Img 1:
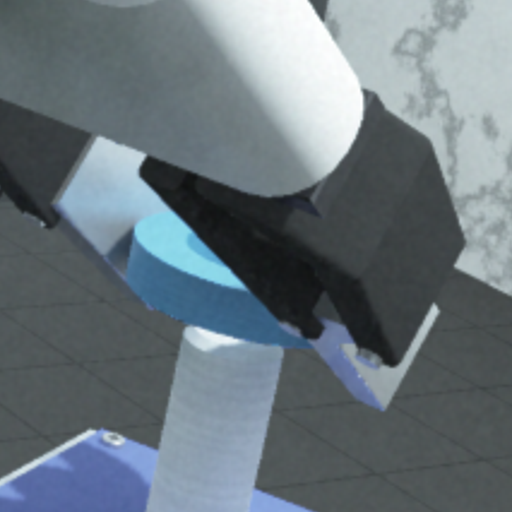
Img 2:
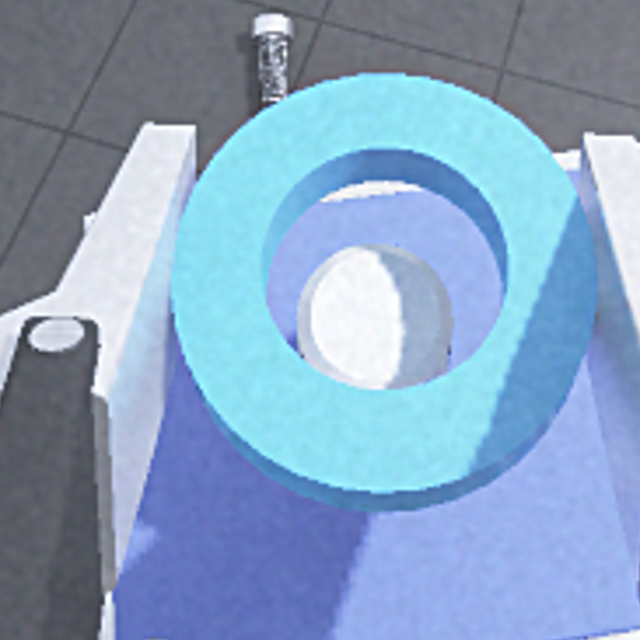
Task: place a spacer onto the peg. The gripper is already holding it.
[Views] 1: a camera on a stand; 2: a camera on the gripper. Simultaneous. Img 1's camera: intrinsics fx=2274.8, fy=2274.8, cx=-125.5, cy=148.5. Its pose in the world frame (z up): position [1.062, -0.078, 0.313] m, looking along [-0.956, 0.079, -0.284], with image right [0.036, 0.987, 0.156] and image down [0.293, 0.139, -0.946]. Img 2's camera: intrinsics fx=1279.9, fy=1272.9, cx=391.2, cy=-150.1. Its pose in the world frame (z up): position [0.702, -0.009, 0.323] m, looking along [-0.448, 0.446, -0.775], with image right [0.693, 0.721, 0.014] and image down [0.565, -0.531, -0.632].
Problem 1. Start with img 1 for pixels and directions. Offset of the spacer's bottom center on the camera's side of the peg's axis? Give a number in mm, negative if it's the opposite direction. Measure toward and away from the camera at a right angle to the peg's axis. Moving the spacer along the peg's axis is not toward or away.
0.4
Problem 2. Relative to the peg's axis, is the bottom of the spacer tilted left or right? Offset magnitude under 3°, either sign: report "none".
none
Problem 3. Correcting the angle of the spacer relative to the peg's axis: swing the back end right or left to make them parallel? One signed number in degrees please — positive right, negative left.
0
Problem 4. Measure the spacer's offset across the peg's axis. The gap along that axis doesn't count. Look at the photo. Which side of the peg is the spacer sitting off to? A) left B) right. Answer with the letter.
B
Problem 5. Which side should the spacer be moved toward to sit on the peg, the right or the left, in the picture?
left
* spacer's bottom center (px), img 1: (247, 299)
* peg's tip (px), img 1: (235, 333)
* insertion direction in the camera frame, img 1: [-0.16, 0.95, 0.28]
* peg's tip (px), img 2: (375, 314)
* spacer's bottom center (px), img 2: (384, 291)
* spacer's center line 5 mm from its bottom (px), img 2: (384, 275)
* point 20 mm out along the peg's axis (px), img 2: (376, 249)
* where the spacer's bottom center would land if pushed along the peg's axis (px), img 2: (383, 313)
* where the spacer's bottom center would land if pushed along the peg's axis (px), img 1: (240, 335)
